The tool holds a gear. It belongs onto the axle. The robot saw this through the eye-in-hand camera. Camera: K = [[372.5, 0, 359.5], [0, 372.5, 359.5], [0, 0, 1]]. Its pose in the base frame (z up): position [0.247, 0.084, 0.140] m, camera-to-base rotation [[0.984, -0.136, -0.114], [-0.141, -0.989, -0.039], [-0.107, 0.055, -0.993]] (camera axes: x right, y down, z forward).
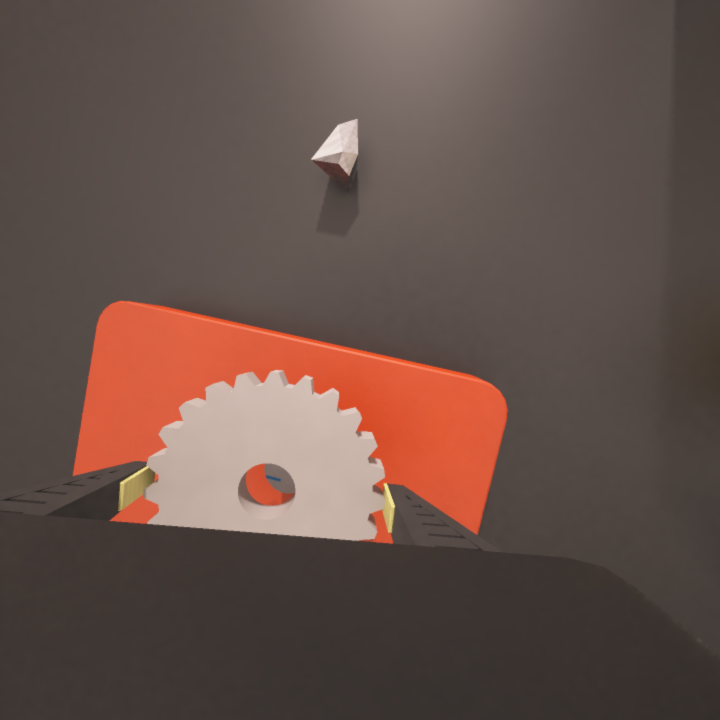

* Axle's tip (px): (287, 469)
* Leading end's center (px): (272, 479)
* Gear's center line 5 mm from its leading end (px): (269, 486)
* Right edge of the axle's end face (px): (311, 470)
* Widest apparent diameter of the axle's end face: 49 px
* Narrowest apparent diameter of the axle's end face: 46 px
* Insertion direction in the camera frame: [0.11, -0.05, 0.99]
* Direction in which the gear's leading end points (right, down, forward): [-0.06, -0.03, 1.00]
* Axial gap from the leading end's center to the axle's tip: 6.3 mm
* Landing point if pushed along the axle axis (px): (280, 471)
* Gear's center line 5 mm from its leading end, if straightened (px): (265, 487)
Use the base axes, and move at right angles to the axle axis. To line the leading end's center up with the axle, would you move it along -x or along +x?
+x
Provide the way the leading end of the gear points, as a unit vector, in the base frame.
[-0.17, 0.00, -0.99]
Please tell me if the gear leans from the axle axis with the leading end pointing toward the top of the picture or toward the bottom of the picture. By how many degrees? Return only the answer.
1 degree down
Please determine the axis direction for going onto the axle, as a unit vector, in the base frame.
[0.00, 0.00, -1.00]
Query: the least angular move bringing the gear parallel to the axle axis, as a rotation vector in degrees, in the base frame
[0, -10, 0]
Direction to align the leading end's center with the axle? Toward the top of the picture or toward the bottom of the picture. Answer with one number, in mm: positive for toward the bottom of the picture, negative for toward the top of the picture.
-0.6
